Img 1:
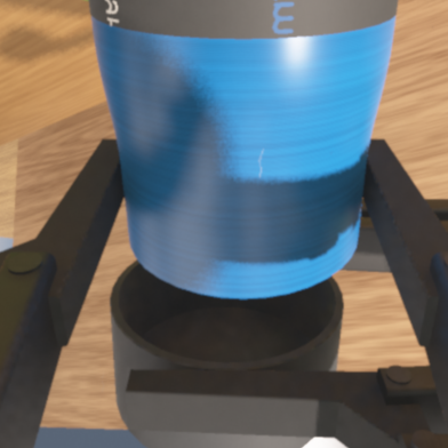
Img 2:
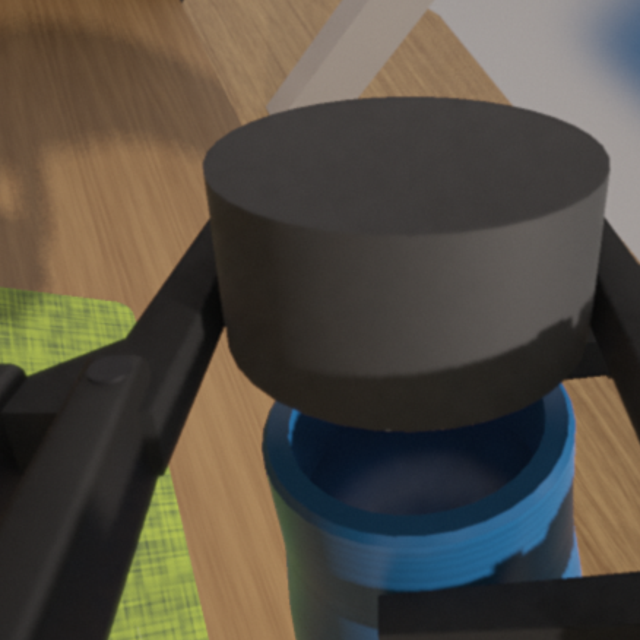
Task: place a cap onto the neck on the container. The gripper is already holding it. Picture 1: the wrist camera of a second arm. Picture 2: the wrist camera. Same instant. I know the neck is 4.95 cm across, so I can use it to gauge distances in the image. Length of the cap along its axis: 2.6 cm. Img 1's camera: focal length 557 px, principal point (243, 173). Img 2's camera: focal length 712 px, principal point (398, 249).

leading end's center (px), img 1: (227, 289)
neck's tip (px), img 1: (243, 229)
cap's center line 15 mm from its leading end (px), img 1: (226, 342)
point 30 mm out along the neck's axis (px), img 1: (243, 333)
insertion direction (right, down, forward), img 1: [0.00, -0.90, -0.44]
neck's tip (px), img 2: (415, 411)
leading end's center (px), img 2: (406, 312)
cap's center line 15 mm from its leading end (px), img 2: (406, 223)
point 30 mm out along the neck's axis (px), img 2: (397, 246)
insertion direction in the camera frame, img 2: [0.10, 0.87, 0.49]
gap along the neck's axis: 17 mm
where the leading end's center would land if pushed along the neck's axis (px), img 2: (415, 395)
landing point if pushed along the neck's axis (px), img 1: (226, 229)
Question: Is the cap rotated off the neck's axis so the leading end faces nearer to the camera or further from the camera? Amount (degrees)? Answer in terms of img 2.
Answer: 2° nearer
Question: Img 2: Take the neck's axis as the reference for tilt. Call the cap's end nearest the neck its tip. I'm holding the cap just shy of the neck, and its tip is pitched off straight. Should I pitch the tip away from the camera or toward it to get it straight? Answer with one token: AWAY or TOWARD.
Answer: AWAY
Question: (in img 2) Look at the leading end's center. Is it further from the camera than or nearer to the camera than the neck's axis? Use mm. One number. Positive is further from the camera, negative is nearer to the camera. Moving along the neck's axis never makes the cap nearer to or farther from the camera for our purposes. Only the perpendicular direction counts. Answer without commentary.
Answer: 4
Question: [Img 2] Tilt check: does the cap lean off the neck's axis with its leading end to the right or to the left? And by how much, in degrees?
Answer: 5° left
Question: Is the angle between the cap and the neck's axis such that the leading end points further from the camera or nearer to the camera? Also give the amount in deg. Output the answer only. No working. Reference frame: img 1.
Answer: 5° further
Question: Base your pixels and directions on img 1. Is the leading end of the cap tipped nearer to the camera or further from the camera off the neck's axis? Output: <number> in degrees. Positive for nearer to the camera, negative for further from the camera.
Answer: -5
